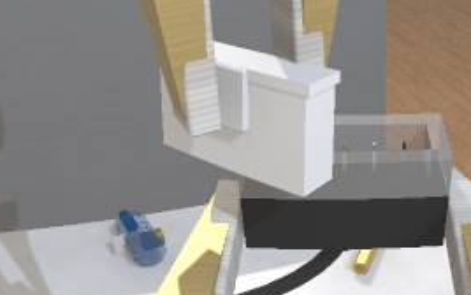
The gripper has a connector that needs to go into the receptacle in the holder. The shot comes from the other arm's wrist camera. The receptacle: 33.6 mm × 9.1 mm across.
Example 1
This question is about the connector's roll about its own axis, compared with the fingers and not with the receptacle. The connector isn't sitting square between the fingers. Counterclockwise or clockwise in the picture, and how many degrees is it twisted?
Counterclockwise, 26°
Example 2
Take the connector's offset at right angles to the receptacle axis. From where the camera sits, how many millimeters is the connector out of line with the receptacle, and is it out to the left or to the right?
19 mm, to the left
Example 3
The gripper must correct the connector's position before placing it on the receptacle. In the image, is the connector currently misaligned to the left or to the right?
To the left
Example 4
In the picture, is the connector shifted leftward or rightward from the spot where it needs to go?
It's shifted leftward.
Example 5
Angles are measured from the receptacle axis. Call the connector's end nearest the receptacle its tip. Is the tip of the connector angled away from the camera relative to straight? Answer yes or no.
no
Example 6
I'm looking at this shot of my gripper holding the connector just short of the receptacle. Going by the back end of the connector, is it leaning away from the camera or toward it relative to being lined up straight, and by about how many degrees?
Away from the camera, 12°
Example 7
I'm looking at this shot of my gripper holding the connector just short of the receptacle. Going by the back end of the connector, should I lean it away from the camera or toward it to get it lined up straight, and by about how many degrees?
Toward the camera, 12°
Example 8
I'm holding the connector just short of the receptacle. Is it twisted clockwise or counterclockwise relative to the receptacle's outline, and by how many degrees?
Clockwise, 32 degrees.
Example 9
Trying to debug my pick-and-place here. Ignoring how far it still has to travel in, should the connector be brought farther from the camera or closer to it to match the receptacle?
Farther
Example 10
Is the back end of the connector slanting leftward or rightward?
It slants rightward.
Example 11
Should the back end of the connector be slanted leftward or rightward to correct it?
It should be slanted leftward.
